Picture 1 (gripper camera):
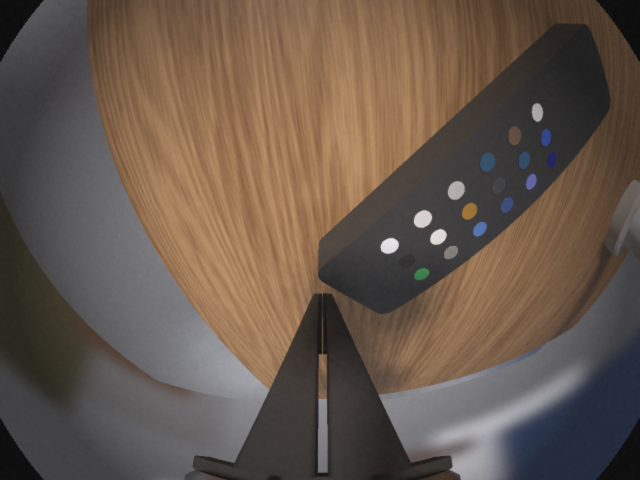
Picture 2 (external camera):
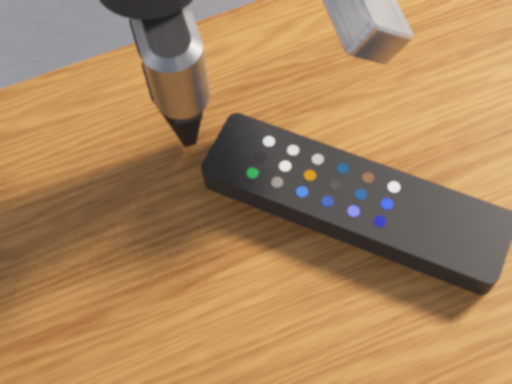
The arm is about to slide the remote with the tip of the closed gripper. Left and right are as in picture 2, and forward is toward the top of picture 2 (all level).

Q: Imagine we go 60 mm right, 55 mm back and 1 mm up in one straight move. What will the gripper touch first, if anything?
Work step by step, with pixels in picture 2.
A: Path of the gripper's tip: [188, 140] to [284, 216]
Height above the table: 6 mm to 7 mm
After 12 mm, a finger hits the remote at [211, 148].
Answer: The remote
